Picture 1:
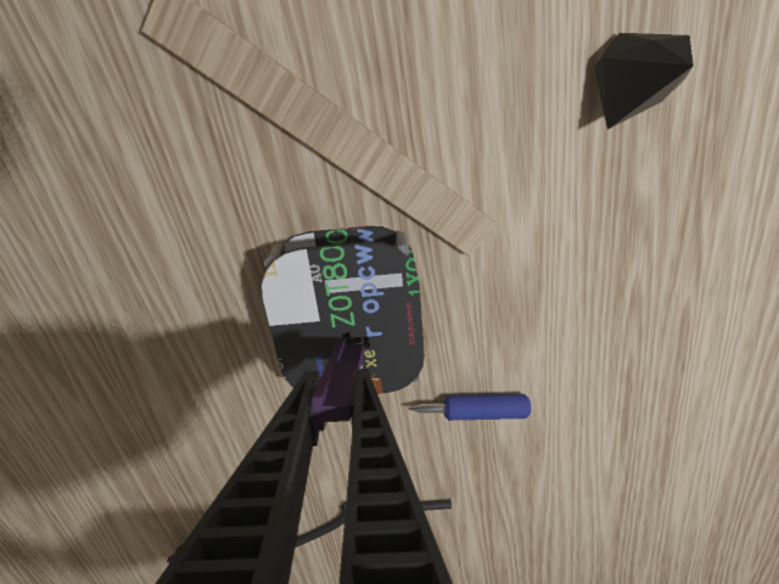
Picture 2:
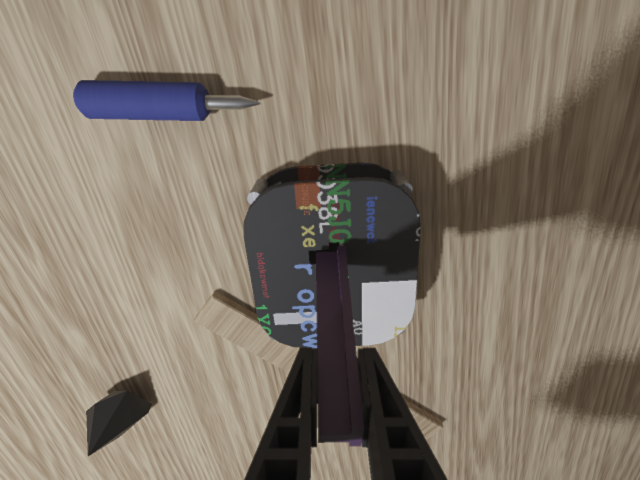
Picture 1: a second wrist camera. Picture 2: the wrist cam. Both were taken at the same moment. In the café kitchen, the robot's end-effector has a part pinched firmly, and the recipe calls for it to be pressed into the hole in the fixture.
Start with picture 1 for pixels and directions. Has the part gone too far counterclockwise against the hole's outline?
No
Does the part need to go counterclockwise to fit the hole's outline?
Yes
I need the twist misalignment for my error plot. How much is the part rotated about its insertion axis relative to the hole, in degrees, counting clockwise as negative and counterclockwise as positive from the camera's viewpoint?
-4°
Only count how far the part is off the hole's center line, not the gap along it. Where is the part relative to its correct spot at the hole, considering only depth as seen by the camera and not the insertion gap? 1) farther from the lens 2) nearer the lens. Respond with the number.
1
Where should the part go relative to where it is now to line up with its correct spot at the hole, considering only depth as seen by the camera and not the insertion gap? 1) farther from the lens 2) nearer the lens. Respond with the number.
2
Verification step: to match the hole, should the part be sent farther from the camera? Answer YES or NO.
NO
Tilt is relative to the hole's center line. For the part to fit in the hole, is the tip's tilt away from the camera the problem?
Yes
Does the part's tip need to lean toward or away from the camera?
It needs to lean toward the camera.
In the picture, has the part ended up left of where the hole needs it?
Yes
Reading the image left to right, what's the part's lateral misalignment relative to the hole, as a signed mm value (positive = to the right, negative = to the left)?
-1.9 mm
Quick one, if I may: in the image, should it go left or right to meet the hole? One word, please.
right
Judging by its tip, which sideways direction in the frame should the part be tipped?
Left
